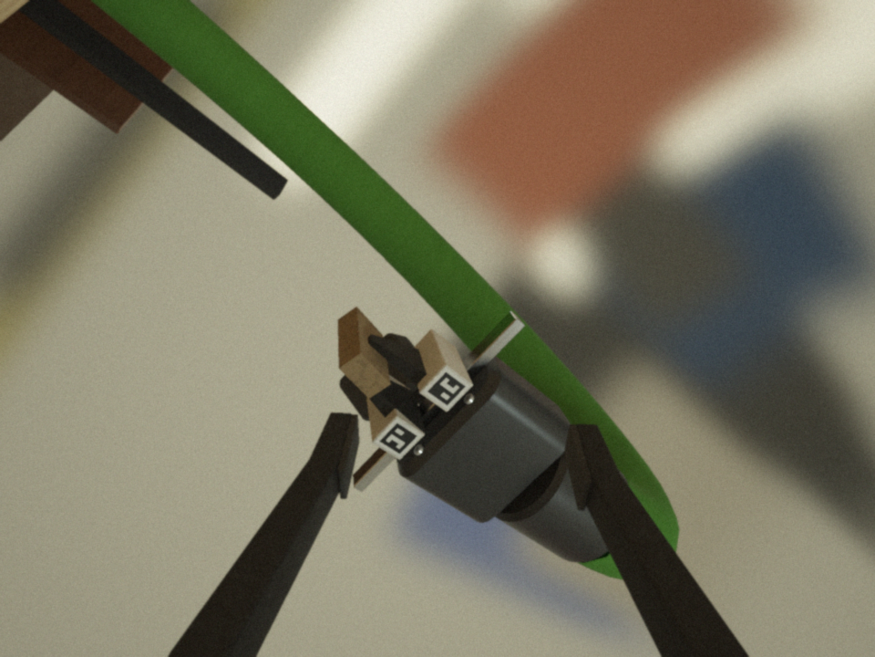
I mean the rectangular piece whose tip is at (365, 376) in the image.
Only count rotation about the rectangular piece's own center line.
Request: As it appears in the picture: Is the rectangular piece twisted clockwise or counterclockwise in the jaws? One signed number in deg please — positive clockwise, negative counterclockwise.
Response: 12
